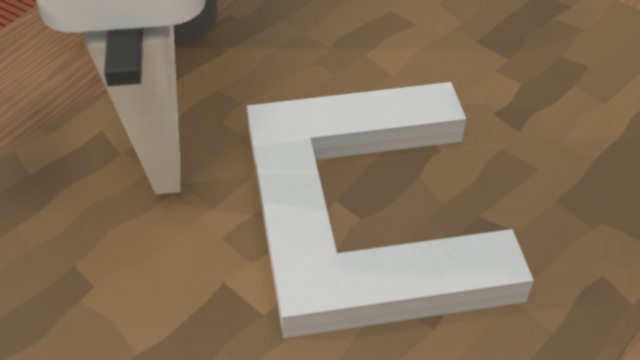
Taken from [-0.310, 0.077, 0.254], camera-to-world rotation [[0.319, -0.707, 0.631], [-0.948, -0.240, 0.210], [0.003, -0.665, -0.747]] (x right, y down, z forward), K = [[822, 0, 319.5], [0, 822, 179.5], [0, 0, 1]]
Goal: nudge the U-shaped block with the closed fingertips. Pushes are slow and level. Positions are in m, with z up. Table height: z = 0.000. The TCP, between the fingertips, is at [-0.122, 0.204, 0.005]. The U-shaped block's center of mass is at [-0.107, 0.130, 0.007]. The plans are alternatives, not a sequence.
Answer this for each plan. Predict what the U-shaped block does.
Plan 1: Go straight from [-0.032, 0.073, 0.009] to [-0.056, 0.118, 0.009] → It slides, and turns counterclockwise by about 10° (seen from above).
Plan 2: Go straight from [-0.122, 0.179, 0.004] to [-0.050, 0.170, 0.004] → It slides, and turns clockwise by about 20° (seen from above).
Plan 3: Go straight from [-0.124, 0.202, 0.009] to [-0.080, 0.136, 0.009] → It slides, and turns clockwise by about 30° (seen from above).
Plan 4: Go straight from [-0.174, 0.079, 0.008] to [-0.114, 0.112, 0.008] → It slides, and turns counterclockwise by about 5° (seen from above).
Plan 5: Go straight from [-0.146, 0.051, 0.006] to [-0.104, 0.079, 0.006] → It slides, and turns counterclockwise by about 20° (seen from above).
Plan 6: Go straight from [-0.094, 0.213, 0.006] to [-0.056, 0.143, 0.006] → It slides, and turns clockwise by about 30° (seen from above).
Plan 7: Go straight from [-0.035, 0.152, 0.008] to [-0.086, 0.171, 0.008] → It slides, and turns counterclockwise by about 15° (seen from above).
